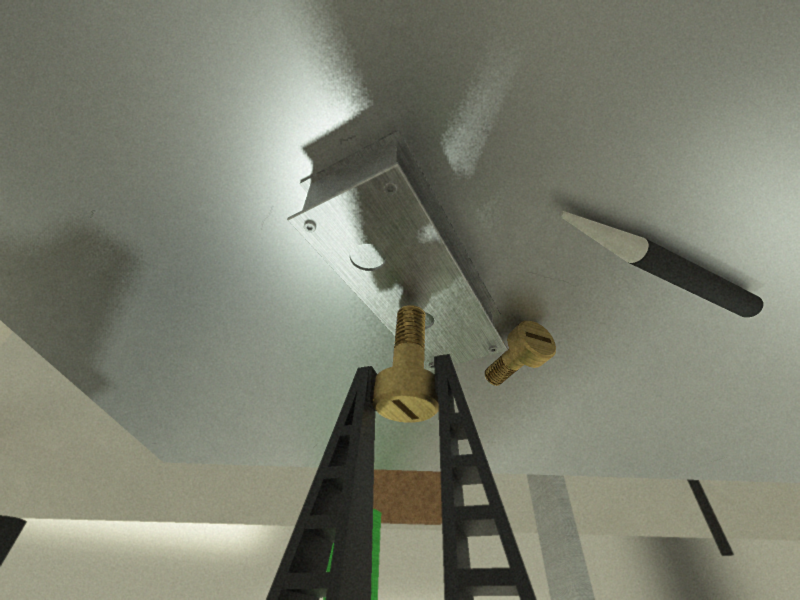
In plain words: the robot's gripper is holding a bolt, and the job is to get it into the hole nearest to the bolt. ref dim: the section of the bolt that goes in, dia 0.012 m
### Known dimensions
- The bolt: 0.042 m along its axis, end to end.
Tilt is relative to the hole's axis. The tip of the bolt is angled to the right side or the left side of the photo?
It is angled to the right side.
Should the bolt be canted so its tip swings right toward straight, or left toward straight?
Left
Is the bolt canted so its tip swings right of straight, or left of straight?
Right
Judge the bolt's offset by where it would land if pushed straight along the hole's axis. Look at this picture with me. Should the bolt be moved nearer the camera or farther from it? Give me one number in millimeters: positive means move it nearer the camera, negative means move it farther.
-9.2 mm
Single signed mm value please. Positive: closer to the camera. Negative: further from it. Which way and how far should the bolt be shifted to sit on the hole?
-9.2
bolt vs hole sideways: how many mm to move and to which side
3.2 mm, right
